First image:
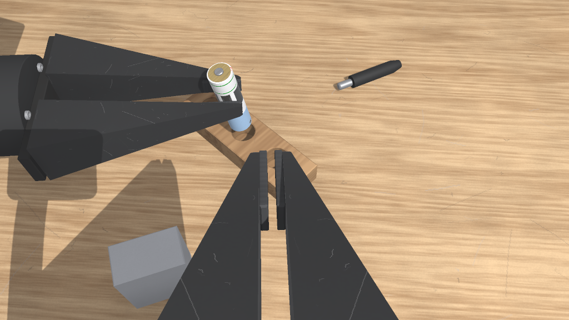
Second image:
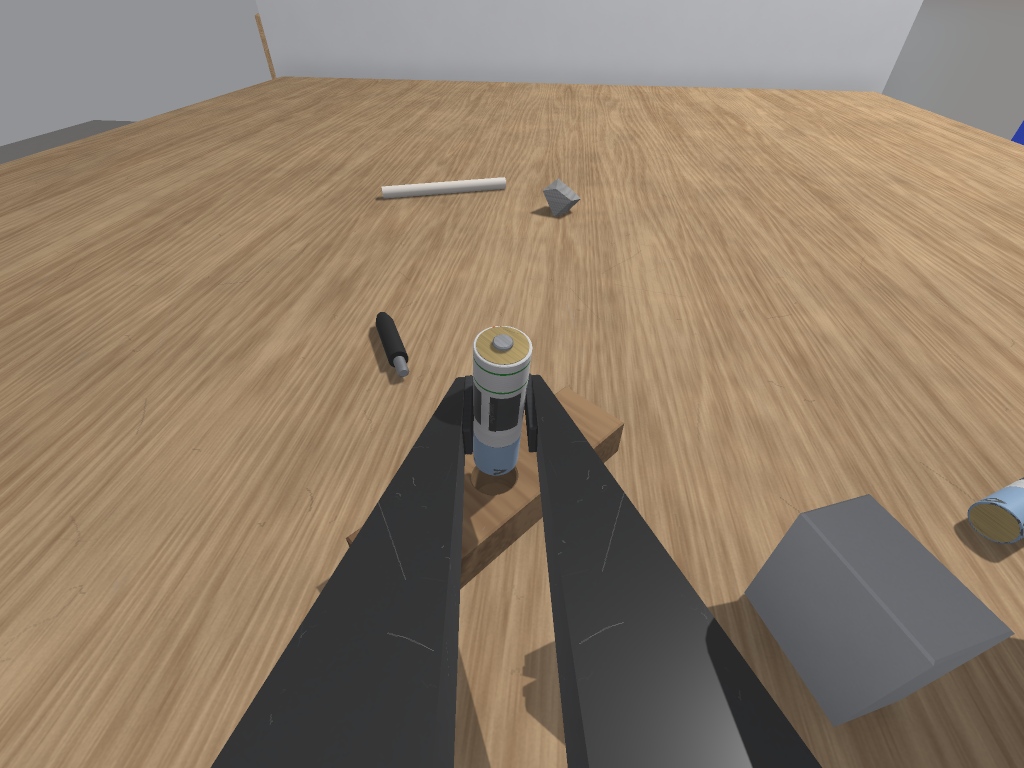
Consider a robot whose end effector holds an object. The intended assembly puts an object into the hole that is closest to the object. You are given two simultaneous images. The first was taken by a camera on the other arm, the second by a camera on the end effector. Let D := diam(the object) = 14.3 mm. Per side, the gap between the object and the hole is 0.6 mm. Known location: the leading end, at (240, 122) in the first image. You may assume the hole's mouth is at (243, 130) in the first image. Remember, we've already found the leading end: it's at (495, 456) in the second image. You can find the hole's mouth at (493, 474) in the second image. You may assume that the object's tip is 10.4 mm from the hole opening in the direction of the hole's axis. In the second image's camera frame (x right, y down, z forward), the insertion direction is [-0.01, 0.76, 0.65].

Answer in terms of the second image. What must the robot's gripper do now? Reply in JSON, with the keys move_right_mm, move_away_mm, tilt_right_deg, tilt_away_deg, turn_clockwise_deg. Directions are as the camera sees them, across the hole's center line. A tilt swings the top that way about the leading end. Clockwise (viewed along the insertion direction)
{"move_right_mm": -0.7, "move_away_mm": 0.8, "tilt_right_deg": -3, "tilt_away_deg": 9, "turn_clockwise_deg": 0}
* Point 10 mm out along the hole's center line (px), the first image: (241, 121)
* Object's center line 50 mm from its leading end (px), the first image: (219, 72)
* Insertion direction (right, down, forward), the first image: [0.01, 0.53, 0.85]
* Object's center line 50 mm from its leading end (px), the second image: (502, 344)
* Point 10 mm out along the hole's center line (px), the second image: (493, 455)
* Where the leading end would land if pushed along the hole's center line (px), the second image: (496, 476)
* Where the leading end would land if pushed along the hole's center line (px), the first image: (241, 131)
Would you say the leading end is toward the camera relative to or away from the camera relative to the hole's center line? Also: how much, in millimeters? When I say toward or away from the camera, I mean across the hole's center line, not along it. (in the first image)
Toward, 0.6 mm
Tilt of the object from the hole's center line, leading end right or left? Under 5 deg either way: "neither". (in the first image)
Right
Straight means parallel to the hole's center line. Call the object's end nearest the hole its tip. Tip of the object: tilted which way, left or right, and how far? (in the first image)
8.7° to the right
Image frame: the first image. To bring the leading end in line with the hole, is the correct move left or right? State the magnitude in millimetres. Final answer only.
Right, 0.8 mm
